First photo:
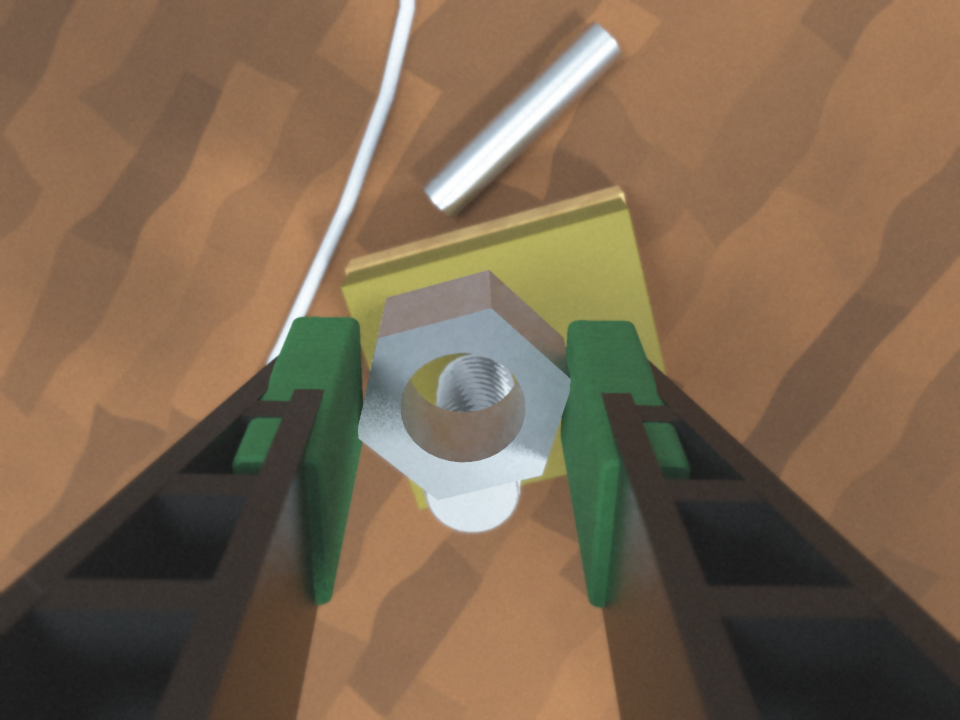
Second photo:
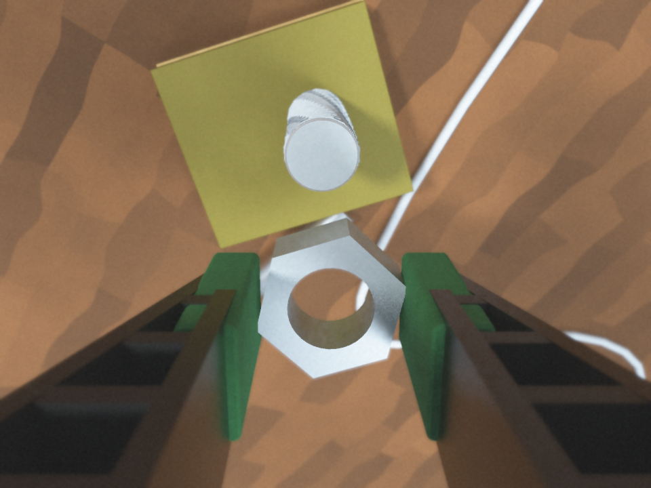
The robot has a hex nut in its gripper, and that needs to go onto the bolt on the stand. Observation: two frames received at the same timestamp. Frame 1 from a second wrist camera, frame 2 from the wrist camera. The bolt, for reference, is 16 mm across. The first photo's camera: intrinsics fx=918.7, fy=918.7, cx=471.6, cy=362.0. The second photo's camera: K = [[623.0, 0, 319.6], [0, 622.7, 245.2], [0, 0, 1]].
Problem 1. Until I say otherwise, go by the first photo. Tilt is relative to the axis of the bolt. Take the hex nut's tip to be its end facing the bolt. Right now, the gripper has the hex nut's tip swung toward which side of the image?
Left

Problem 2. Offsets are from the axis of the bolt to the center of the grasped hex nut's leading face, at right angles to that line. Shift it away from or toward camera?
Away

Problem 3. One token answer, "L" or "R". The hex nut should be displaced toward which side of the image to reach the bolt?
R

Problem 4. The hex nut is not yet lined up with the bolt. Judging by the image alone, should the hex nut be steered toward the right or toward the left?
Toward the right

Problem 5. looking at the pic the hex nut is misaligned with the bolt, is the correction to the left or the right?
to the right

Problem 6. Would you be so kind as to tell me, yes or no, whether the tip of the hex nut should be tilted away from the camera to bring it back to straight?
Yes

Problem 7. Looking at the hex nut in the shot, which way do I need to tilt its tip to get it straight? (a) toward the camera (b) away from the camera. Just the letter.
b
